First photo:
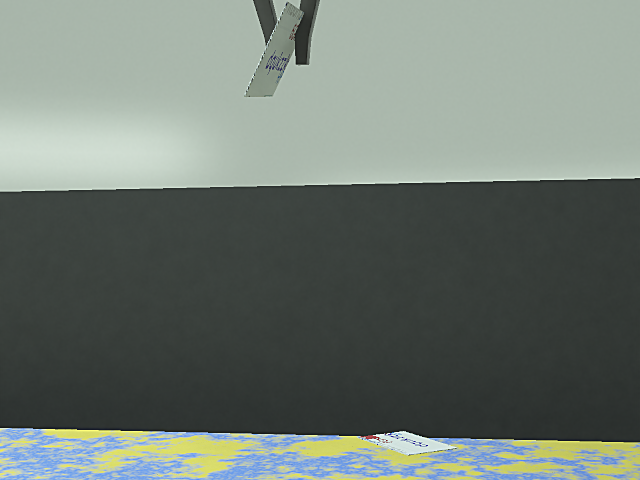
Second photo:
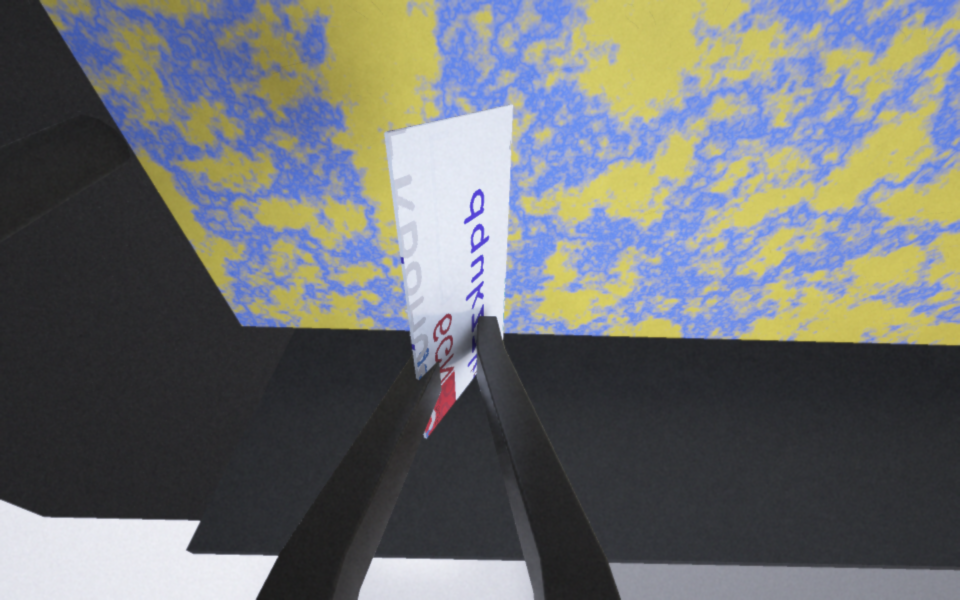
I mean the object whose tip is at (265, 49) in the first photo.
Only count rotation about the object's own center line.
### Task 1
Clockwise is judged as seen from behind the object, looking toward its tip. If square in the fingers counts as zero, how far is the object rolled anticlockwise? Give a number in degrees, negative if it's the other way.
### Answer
28

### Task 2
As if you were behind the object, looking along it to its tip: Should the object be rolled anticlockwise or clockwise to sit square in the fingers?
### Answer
Clockwise
